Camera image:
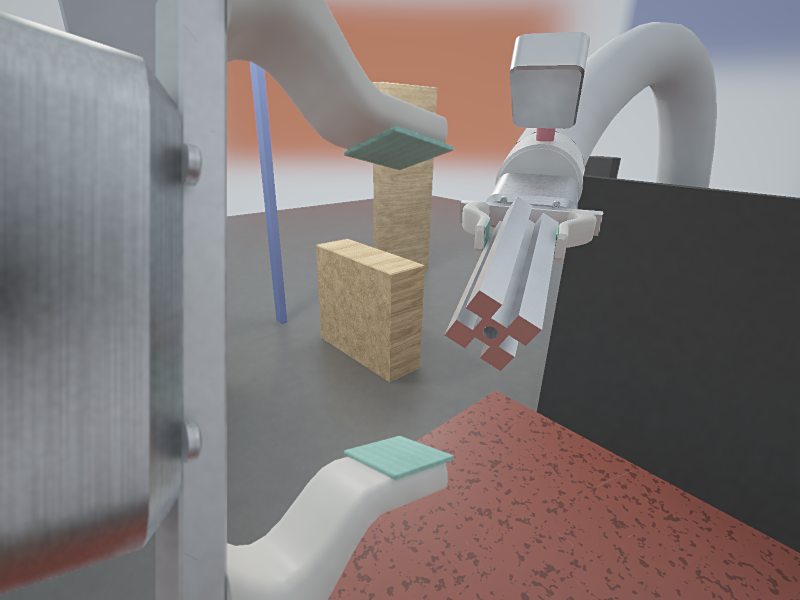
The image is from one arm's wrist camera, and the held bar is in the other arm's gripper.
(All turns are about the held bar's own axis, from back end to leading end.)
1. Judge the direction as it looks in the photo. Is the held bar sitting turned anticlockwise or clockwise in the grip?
Clockwise
